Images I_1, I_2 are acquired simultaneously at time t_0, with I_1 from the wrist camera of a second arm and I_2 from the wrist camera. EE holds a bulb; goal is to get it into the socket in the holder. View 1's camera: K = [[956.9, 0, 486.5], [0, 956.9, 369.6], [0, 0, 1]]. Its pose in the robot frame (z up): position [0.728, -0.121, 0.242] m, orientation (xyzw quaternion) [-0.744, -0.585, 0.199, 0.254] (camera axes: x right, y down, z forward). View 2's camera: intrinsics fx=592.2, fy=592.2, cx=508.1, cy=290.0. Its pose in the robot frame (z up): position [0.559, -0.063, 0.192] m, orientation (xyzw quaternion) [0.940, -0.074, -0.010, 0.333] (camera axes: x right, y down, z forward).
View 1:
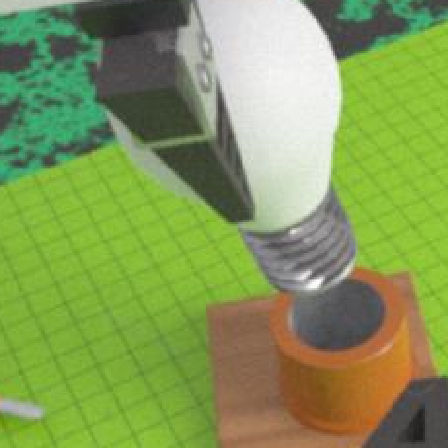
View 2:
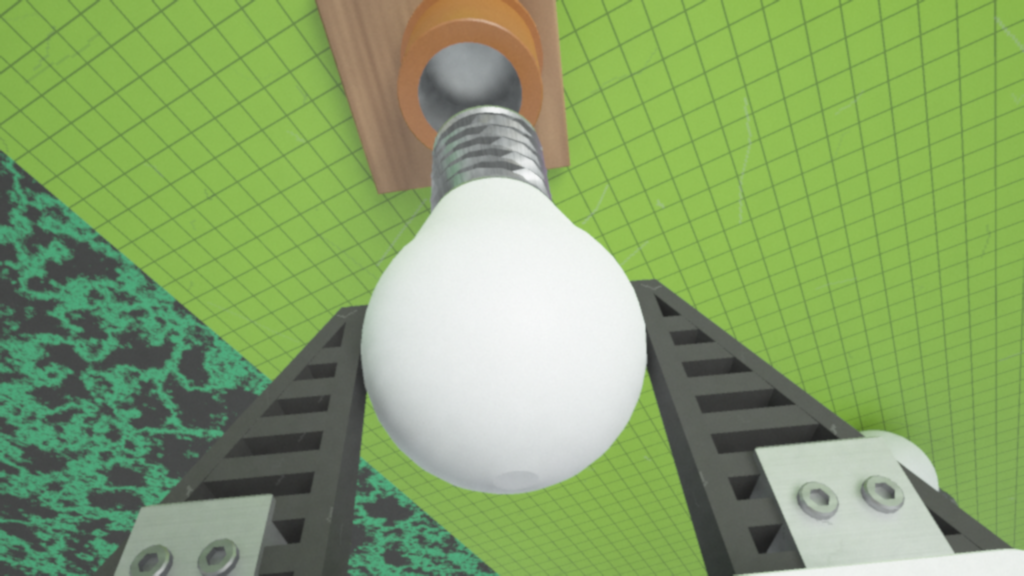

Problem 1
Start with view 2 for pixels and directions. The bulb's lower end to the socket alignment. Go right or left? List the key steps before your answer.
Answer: Leading end at x=486, y=150, socket at x=470, y=96
Gap along the axis ≈ 26.0 mm
Pushed straight in, it lands at x=486, y=107
Its miss has a component of 16.5 px right
Scale that way ≈ 3.76 px/mm
Offset = 16.5 / 3.76 = 4.4 mm
Final answer: Left
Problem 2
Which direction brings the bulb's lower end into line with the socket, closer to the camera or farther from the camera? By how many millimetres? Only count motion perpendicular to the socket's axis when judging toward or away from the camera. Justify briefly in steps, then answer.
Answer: View 2: leading end at x=486, y=150, socket at x=470, y=96
View 1: leading end at x=312, y=260, socket at x=337, y=313
Let g be the gap along the axis, d the offset away from view 2's camera, and s the offset to the right in view 2
s ≈ 4.4 mm
In view 2 it looks 11.8 mm out along the axis: 0.36 g + 0.93 d - 0.03 s = 11.8
In view 1 it looks 14.6 mm out along the axis: 0.67 g + 0.14 d - 0.73 s = 14.6
Solving: g = 26.0 mm, d = 2.8 mm
Final answer: Closer, 2.8 mm
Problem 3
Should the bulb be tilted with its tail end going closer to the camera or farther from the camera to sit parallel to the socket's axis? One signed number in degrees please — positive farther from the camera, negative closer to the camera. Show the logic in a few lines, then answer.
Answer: Leading end at x=486, y=150
50 mm back along its center line: x=501, y=320
If it were straight, that would be at x=487, y=283
The difference has a component of 40.9 px farther from the camera
At about 4.4 px/mm, that's 40.9 / 4.4 = 9.3 mm
Its tail end leans asin(9.3 / 50) = 11° that way, so its leading end points closer to the camera
Final answer: -11
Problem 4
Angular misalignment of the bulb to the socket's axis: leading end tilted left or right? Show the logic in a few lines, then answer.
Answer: Leading end at x=486, y=150
50 mm back along its center line: x=501, y=320
If it were straight, that would be at x=487, y=283
The difference has a component of 17.0 px right
At about 5.74 px/mm, that's 17.0 / 5.74 = 3.0 mm
Its tail end leans asin(3.0 / 50) = 3° that way, so its leading end points left
Final answer: Left
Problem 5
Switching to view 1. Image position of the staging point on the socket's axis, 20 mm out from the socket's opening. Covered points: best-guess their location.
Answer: x=328, y=263
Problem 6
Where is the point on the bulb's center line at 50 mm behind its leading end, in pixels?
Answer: x=235, y=111
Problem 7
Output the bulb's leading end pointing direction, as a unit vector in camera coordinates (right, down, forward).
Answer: [0.18, 0.55, 0.82]
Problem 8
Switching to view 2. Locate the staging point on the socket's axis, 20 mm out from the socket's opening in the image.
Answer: x=468, y=127
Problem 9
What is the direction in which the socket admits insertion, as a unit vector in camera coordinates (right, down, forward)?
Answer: [-0.03, -0.63, 0.78]
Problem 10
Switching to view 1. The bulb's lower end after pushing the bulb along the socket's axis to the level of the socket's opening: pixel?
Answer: x=326, y=325
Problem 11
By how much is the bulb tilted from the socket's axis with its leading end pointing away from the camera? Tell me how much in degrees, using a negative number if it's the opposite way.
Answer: +1
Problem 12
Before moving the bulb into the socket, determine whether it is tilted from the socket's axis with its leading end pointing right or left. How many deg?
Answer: Right, 11°
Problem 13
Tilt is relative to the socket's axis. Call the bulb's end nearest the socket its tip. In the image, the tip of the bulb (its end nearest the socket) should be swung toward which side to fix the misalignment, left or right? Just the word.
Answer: left
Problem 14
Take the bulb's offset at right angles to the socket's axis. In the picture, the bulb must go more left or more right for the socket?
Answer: More right
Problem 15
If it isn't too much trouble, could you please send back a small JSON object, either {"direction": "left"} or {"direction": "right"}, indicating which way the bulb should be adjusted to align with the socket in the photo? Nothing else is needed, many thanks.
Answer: {"direction": "right"}
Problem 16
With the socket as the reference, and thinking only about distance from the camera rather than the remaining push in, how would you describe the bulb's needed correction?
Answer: Further from the camera
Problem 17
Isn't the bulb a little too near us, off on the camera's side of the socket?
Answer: Yes
